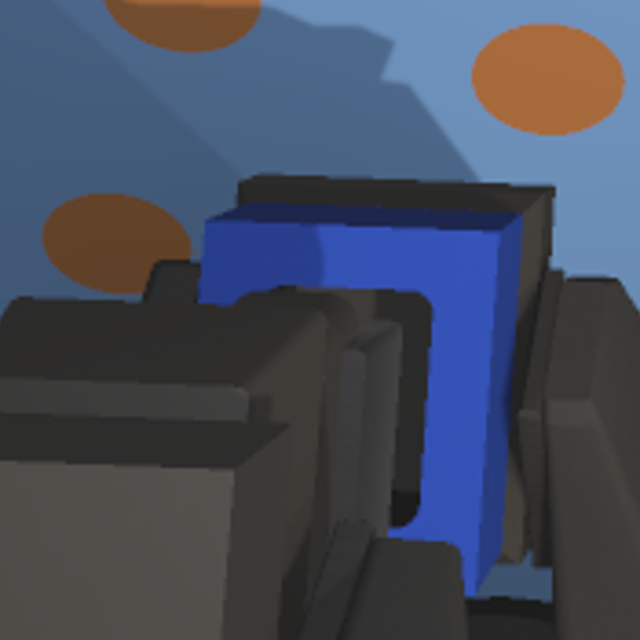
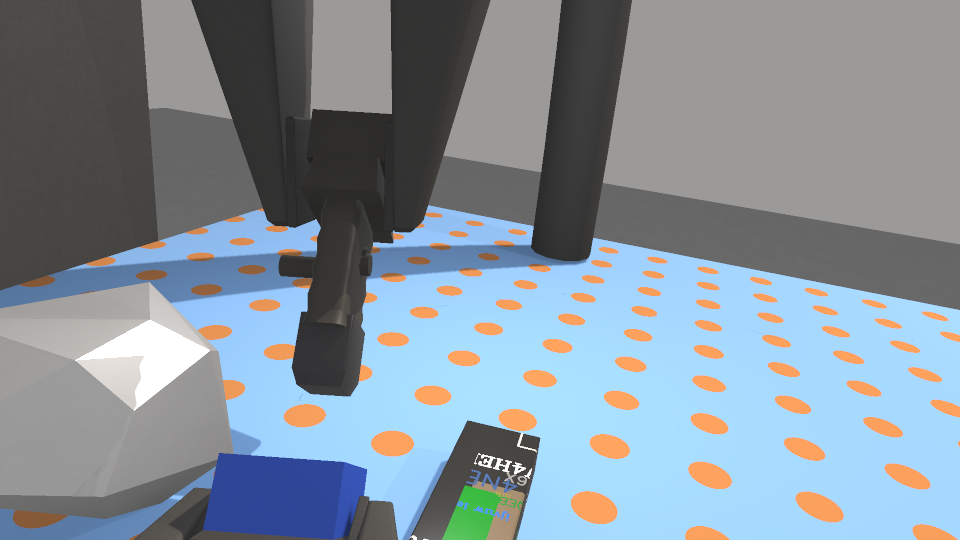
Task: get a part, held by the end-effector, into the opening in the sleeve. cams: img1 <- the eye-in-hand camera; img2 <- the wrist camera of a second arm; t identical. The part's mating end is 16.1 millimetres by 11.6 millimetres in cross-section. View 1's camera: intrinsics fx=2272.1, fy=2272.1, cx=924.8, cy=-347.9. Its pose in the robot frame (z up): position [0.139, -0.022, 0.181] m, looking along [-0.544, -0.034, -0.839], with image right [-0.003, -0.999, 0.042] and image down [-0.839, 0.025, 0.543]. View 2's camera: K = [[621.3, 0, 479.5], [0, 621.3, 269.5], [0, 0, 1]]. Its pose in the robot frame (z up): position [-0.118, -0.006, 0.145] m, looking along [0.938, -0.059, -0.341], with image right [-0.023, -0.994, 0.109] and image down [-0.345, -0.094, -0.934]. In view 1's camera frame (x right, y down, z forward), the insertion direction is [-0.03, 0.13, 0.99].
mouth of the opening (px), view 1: (338, 406)
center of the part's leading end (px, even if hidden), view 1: (324, 424)
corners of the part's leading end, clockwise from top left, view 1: (268, 331), (394, 336), (381, 517), (254, 513)
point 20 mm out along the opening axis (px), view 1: (275, 461)
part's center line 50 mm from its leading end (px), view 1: (94, 623)
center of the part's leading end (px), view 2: (324, 390)
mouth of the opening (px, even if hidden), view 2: (300, 461)
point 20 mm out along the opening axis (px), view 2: (315, 366)
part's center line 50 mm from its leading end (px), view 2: (355, 187)
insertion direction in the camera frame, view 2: [-0.07, 0.93, -0.35]
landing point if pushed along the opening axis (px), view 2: (313, 463)
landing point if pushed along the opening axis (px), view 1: (368, 385)
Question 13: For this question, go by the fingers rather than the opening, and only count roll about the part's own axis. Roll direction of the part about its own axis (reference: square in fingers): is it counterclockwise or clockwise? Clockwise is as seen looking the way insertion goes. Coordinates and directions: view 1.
counterclockwise
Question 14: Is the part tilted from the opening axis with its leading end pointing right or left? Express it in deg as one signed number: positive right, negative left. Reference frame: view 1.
0
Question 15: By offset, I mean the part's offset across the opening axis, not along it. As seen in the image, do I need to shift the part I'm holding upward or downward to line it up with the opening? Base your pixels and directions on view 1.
downward
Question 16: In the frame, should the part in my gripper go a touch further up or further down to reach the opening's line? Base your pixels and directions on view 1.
down
